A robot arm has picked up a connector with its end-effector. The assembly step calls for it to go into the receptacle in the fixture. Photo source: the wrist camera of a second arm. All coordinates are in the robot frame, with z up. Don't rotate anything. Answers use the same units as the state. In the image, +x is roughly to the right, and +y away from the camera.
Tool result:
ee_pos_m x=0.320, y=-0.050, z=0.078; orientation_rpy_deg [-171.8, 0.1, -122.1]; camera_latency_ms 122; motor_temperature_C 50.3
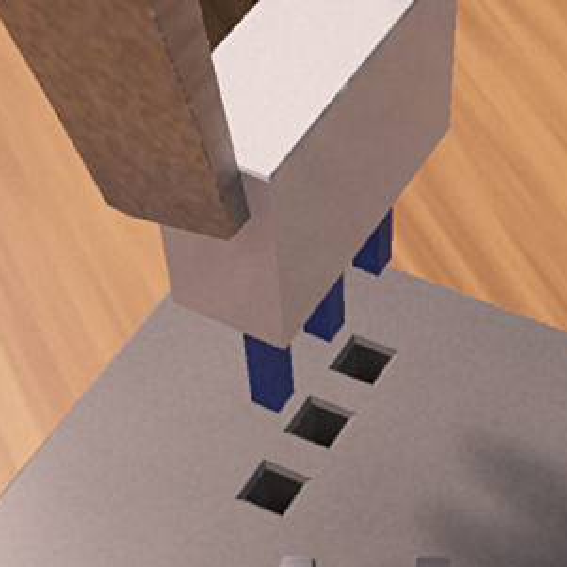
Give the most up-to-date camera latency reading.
122 ms
